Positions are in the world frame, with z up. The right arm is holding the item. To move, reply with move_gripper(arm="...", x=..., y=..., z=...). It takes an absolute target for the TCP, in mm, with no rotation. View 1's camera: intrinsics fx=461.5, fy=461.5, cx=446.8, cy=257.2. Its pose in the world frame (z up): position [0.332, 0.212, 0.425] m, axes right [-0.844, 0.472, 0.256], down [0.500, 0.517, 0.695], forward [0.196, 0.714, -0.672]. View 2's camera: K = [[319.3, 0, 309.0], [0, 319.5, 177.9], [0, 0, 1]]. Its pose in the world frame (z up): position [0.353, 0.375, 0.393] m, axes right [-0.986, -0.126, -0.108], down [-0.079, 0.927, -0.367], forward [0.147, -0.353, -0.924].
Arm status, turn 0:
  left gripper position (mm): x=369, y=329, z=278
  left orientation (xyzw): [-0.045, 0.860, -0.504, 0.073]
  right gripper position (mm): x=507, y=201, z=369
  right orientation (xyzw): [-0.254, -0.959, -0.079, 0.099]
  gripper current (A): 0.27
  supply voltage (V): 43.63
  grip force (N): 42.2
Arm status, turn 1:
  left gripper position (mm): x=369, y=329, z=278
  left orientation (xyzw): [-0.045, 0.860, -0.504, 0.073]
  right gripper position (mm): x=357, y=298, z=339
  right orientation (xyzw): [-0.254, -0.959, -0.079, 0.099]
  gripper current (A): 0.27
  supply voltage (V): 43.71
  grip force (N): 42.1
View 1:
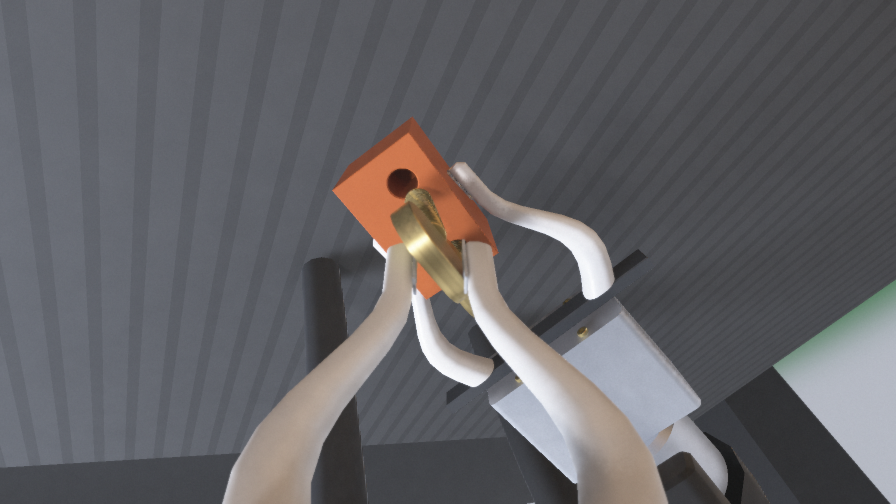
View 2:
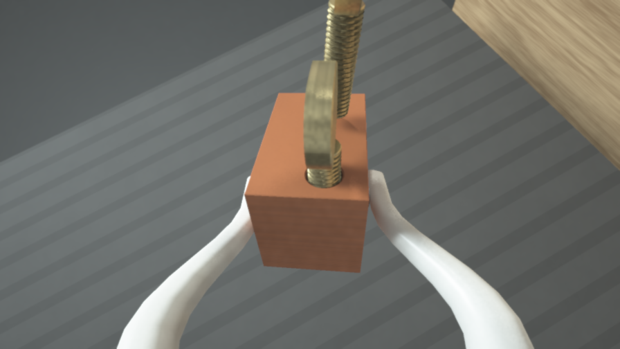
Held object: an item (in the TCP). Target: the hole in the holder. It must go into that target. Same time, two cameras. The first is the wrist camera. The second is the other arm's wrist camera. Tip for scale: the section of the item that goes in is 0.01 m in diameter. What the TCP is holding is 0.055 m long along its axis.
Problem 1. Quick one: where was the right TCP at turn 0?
x=507, y=201, z=369
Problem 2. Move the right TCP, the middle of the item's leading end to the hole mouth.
move_gripper(arm="right", x=359, y=293, z=332)
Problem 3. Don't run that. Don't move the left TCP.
move_gripper(arm="left", x=369, y=329, z=278)
